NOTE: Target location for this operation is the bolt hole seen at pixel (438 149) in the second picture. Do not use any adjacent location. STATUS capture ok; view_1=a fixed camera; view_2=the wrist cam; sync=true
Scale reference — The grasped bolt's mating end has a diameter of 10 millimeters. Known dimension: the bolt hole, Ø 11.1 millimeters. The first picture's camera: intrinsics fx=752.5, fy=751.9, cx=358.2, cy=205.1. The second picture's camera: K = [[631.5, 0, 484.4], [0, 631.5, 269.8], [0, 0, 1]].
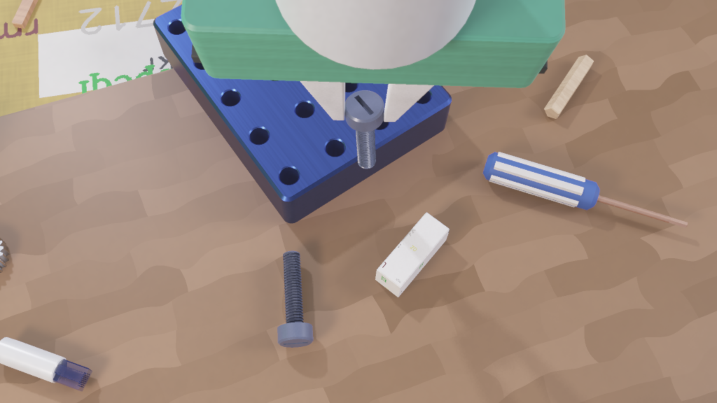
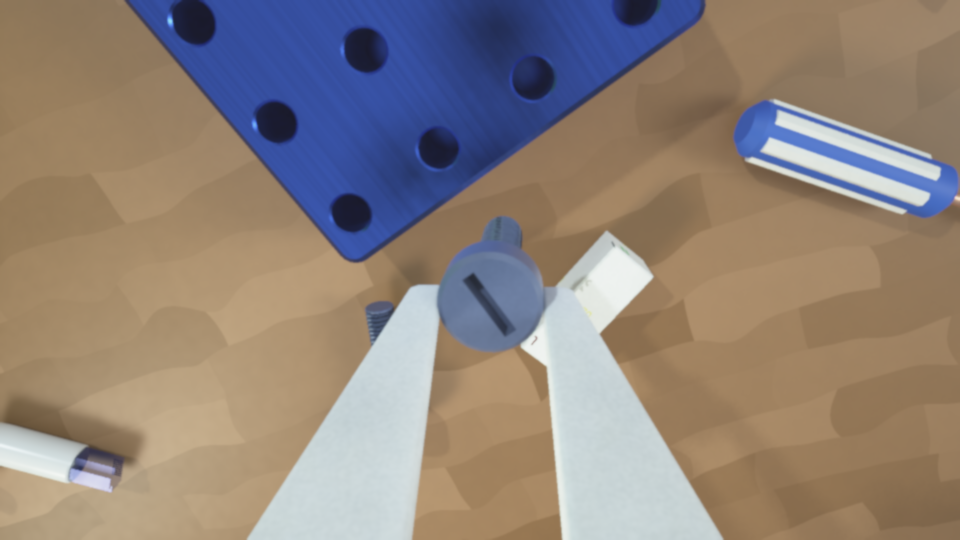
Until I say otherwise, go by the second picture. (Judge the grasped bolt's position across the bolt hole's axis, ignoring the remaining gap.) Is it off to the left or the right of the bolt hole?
right

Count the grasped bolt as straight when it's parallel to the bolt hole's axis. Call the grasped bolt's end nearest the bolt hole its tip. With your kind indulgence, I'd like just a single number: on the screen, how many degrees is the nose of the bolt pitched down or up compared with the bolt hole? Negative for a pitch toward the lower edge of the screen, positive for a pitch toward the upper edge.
-3°

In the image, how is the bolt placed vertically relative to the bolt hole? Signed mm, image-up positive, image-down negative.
-18.4 mm

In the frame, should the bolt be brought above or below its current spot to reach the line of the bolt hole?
Above

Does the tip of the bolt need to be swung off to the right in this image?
No.
